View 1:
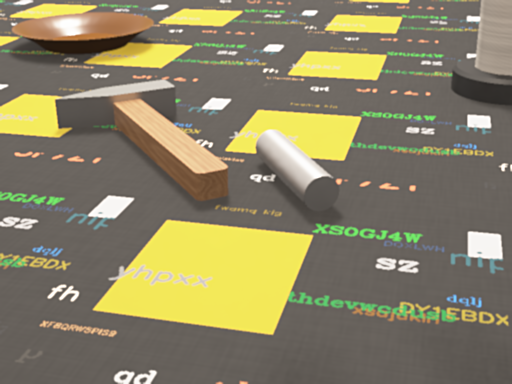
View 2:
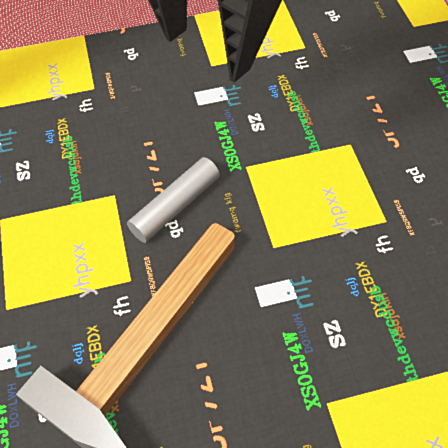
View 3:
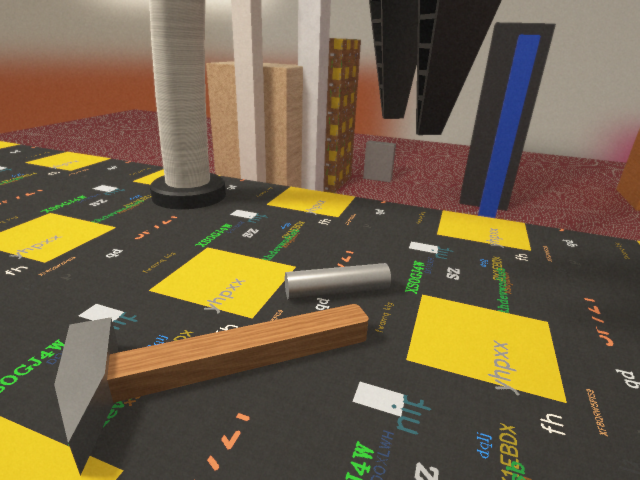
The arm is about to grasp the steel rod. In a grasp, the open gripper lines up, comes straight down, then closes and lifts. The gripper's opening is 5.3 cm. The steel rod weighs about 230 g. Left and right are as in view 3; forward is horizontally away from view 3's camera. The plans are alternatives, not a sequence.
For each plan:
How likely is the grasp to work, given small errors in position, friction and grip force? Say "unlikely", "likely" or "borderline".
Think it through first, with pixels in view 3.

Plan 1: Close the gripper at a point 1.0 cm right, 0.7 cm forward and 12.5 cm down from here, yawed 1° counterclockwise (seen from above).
Open fingertips: (387, 260) and (414, 292)
Their height above the table: 0.8 cm
Way in: clear.
Between the pads: nothing. They close 0.6 cm to the side of it.
Answer: unlikely

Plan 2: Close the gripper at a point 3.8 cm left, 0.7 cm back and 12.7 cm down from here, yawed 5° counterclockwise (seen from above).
Open fingertips: (332, 269) and (356, 303)
Their height above the table: 0.6 cm
Way in: clear.
The fingers overlap it by 1.5 cm from their tips.
Width at the pads: 2.2 cm
Once gripped, the pads press on it head-on.
Weight: about 230 g
Center of mass: (337, 280), 0.5 cm horizontally from the middle of where it's gripped
The pads can hold that.
Answer: likely

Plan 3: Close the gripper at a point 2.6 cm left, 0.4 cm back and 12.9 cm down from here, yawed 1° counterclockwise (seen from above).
Open fingertips: (347, 269) and (369, 304)
Their height above the table: 0.4 cm
Way in: clear.
The fingers overlap it by 1.7 cm from their tips.
Width at the pads: 2.1 cm
Once gripped, the pads press on it head-on.
Weight: about 230 g
Center of mass: (337, 280), 1.7 cm horizontally from the middle of where it's gripped
The pads can hold that.
Answer: likely

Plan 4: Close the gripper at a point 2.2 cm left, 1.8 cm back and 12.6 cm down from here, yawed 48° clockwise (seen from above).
Open fingertips: (347, 308) and (379, 277)
Their height above the table: 0.7 cm
Way in: a finger hits the steel rod at (387, 265).
Answer: unlikely

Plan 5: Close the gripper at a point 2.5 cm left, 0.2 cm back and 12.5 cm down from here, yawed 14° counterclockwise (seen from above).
Open fingertips: (343, 265) and (377, 297)
Their height above the table: 0.8 cm
Way in: clear.
The fingers overlap it by 1.3 cm from their tips.
Width at the pads: 2.5 cm
Once gripped, the pads press on it head-on.
Weight: about 230 g
Center of mass: (337, 280), 1.9 cm horizontally from the middle of where it's gripped
The pads can hold that.
Answer: likely

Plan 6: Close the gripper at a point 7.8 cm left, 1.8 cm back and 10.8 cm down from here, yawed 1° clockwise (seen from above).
Open fingertips: (288, 254) and (300, 289)
Their height above the table: 2.5 cm
Way in: clear.
Between the pads: nothing. They close 0.4 cm short of it.
Answer: unlikely
